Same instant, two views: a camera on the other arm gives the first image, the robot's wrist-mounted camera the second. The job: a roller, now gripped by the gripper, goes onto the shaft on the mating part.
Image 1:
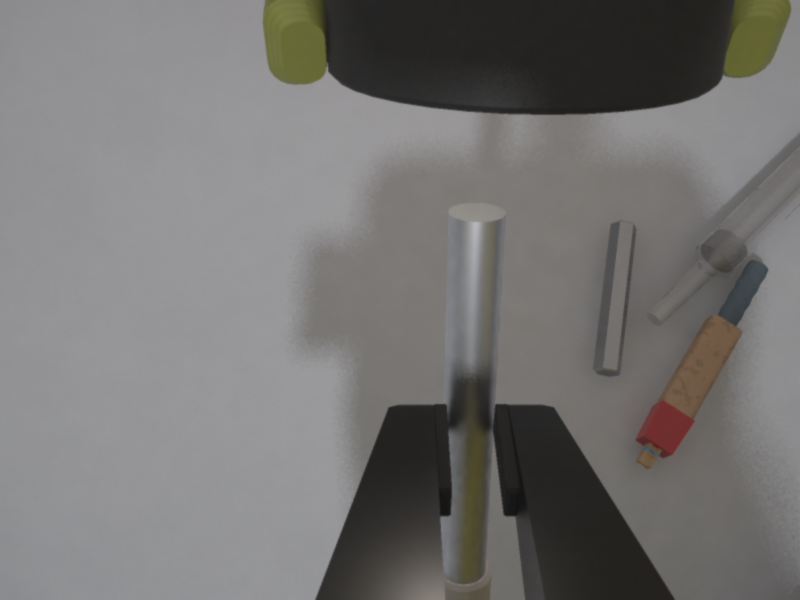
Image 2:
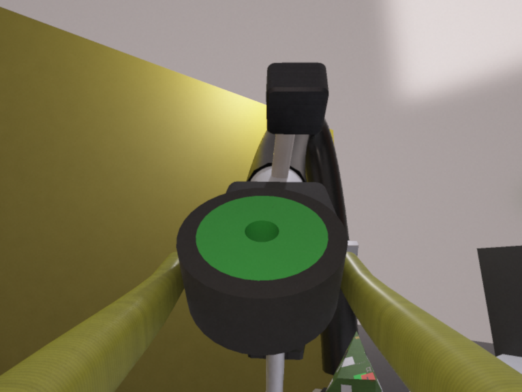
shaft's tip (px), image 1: (477, 212)
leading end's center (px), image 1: (519, 72)
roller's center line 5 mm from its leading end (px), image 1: (521, 28)
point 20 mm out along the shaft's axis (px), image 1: (484, 46)
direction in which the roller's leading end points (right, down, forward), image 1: [0.00, 0.90, 0.43]
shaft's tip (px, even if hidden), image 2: (276, 312)
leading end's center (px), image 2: (262, 286)
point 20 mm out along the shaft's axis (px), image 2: (277, 270)
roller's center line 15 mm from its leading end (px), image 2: (262, 249)
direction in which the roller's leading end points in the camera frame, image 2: [0.01, 0.84, 0.54]
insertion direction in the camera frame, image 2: [0.01, 0.84, 0.54]
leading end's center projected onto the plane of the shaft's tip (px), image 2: (262, 319)
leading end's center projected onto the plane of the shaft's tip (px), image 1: (511, 203)
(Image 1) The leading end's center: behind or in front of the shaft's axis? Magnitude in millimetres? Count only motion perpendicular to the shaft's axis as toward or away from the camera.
3.8 mm behind
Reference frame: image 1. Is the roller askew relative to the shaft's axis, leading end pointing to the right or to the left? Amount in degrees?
0°
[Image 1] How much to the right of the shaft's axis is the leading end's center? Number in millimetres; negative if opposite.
4.2
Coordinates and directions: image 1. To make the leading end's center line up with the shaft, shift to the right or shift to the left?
left
